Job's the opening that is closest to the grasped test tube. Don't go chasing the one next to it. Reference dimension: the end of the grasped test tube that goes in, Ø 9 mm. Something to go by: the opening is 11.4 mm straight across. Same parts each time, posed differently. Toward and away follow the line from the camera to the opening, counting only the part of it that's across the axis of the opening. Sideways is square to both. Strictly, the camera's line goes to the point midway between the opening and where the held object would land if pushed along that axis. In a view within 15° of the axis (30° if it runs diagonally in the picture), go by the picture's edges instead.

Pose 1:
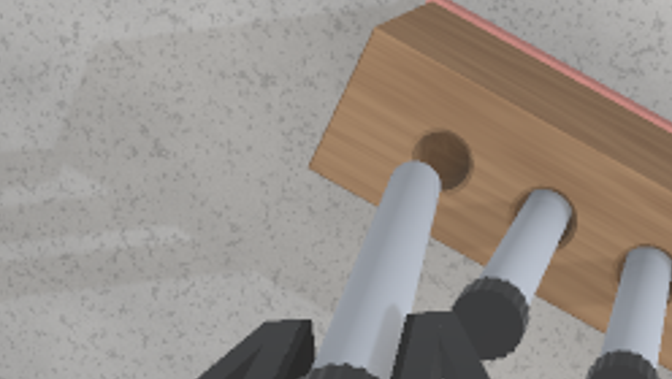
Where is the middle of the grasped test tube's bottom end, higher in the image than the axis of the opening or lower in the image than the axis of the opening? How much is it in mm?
0.0 mm
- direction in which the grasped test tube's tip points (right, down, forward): [0.00, -0.26, 0.96]

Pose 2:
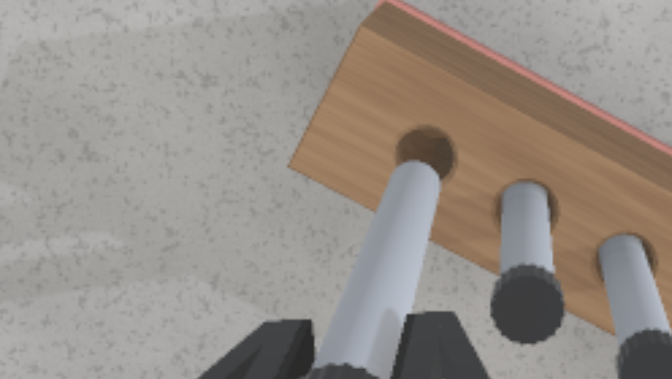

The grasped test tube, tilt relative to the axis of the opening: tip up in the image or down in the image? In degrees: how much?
0 deg

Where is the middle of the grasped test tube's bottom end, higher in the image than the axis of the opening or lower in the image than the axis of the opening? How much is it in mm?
0.0 mm
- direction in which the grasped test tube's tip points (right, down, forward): [0.00, -0.26, 0.96]

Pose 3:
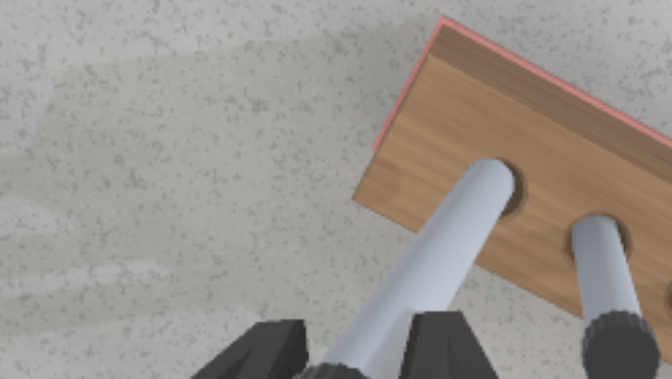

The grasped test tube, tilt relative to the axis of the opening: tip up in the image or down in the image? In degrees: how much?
0 deg

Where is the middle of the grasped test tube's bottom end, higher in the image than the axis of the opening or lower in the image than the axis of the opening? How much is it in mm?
4.7 mm higher
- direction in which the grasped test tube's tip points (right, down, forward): [0.15, -0.27, 0.95]

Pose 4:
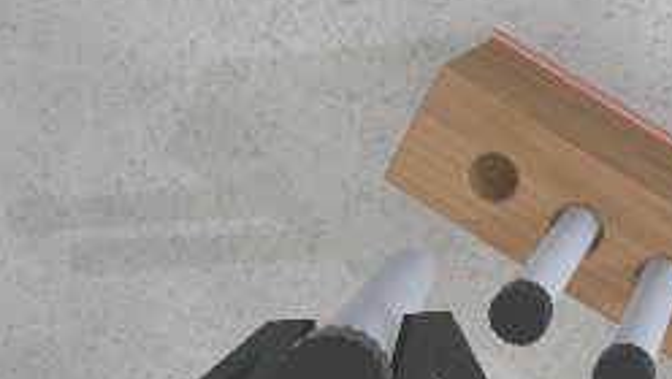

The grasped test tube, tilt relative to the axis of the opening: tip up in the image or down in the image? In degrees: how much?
13 deg down

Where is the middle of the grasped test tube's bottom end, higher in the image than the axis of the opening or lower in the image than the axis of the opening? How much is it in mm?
0.6 mm lower
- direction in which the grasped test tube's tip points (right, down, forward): [-0.01, -0.05, 1.00]

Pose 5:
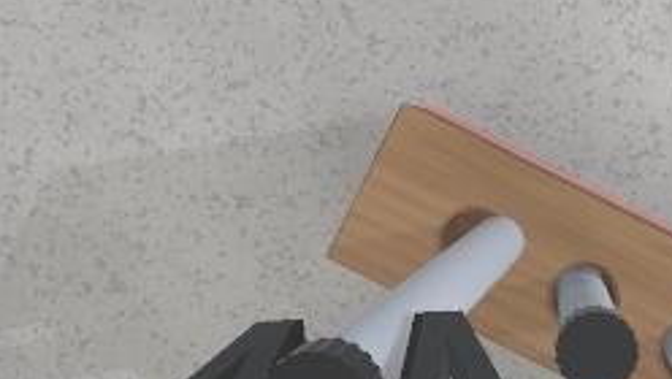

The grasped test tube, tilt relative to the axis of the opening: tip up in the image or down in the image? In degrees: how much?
5 deg up

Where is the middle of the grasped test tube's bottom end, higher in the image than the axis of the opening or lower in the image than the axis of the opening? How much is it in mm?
0.6 mm higher
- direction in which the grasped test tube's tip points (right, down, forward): [0.17, -0.13, 0.98]

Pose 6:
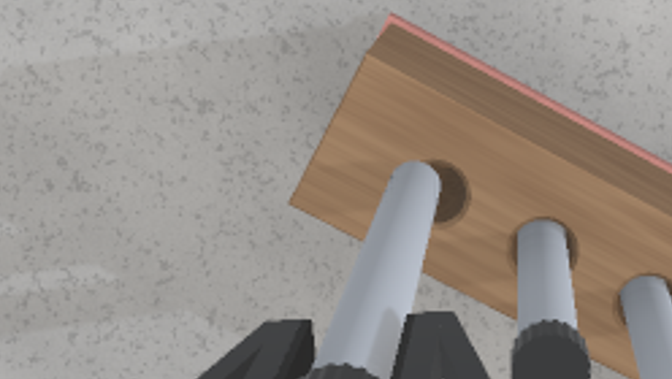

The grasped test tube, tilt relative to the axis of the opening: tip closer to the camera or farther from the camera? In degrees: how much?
0 deg

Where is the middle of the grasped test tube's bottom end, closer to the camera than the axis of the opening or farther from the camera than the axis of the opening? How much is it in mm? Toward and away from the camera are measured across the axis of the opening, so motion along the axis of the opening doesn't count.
1.9 mm closer
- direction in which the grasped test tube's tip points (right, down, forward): [0.00, -0.26, 0.96]

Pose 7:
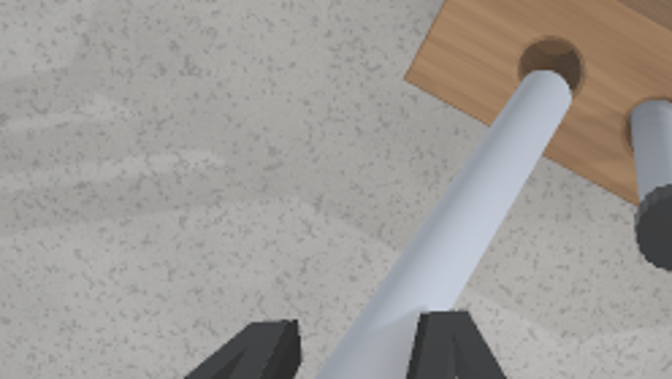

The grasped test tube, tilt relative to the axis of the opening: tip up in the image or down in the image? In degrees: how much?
11 deg up

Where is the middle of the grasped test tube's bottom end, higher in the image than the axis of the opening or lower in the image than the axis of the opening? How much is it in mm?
0.6 mm lower
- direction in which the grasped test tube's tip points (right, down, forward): [0.28, -0.47, 0.84]

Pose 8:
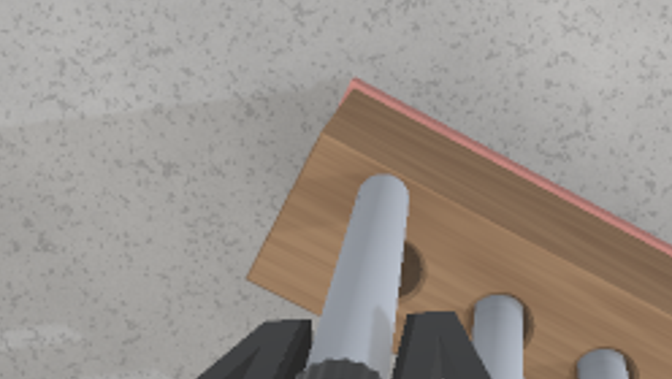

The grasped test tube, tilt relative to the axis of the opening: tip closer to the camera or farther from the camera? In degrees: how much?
3 deg farther

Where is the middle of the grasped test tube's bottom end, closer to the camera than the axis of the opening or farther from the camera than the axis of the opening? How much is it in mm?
13.0 mm closer
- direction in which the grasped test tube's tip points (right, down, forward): [-0.06, -0.23, 0.97]
